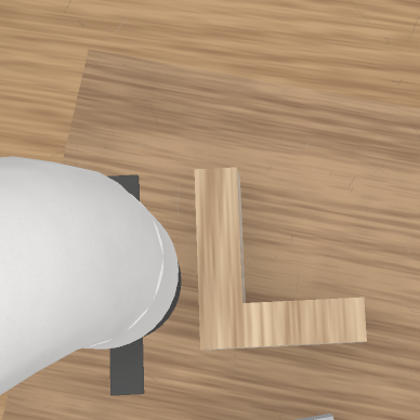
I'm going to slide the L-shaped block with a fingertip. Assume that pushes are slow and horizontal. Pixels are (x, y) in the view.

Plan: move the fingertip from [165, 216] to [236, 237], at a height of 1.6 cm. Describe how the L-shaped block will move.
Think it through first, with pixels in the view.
In the view, it goes mostly right.
The center of mass is at [254, 285].
The push's line passes above the center of mass.
Pushing right, above the center of mass, turns it clockwise.
Answer: It slides, and turns clockwise by about 10° (seen from above).
